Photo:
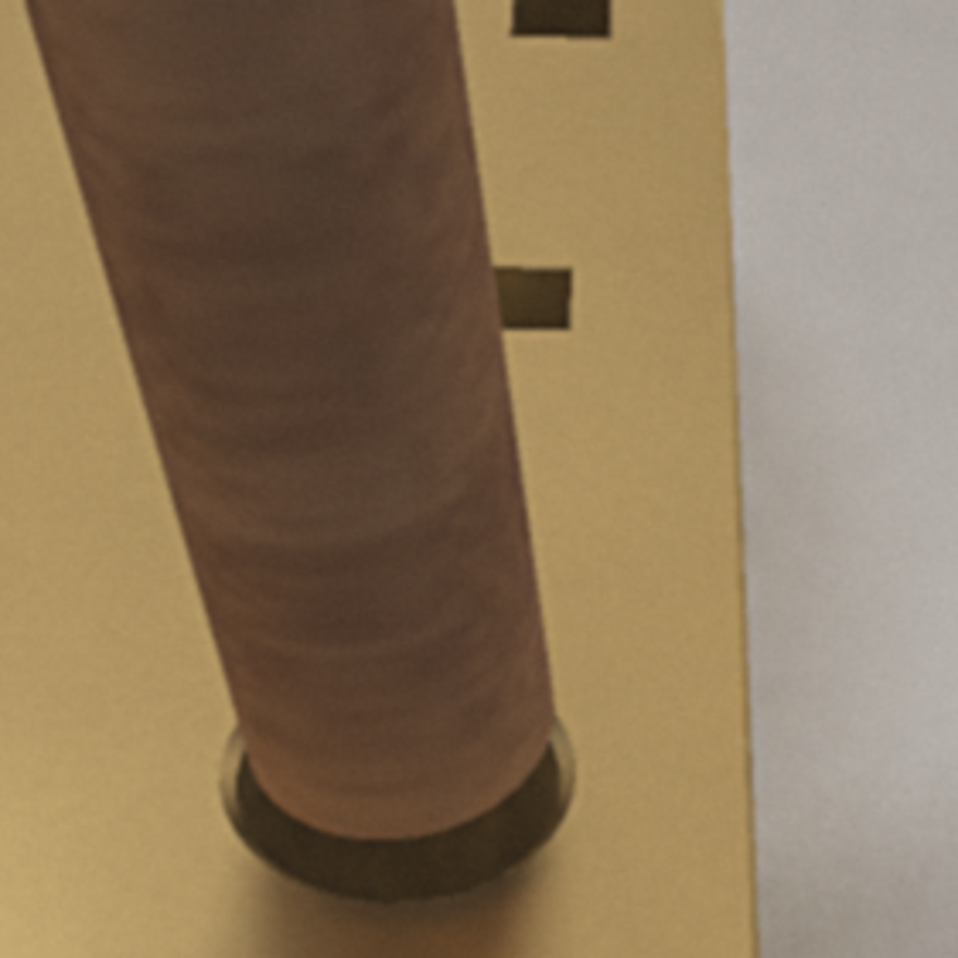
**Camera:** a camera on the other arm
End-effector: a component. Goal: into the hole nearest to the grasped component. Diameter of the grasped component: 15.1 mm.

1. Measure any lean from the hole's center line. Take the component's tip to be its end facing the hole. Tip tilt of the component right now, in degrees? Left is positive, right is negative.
-6.7°

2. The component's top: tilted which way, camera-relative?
Toward the camera.
